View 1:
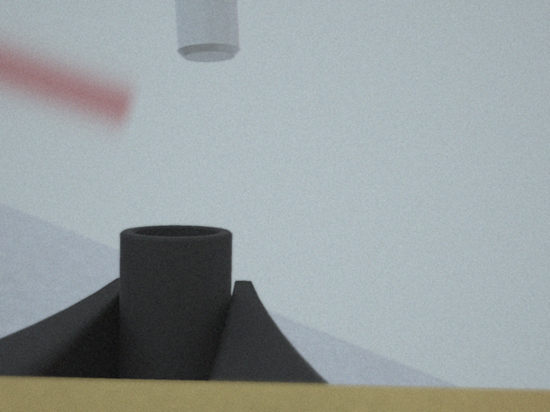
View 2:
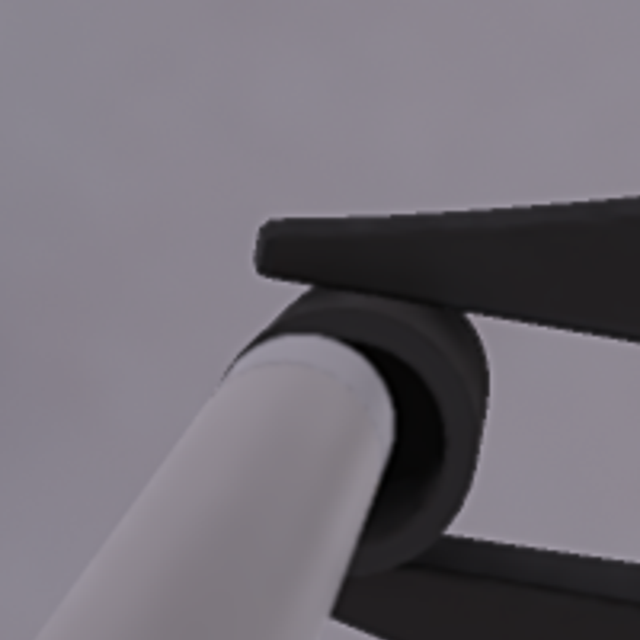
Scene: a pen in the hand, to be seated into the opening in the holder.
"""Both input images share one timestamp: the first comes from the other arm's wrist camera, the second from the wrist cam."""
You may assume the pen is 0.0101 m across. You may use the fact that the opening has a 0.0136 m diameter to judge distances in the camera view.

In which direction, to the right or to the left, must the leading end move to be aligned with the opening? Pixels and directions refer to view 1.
Left
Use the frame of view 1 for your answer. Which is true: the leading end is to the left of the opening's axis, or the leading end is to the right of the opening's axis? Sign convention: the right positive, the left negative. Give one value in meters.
+0.0048
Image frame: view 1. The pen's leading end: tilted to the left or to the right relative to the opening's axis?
Right
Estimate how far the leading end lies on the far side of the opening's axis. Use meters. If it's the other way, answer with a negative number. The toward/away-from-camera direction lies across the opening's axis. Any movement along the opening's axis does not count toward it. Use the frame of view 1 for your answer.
+0.0004
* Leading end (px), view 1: (209, 57)
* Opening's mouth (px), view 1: (177, 230)
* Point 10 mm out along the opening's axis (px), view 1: (177, 169)
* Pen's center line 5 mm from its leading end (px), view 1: (207, 25)
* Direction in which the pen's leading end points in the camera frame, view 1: [0.05, 1.00, 0.07]
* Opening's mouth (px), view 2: (342, 442)
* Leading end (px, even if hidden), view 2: (304, 420)
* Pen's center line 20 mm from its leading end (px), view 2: (263, 496)
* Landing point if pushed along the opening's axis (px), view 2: (338, 370)
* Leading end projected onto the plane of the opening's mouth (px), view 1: (206, 230)
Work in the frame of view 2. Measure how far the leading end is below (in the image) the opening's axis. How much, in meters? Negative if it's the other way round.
-0.0048
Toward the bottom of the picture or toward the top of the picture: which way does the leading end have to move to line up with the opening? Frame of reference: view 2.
Down
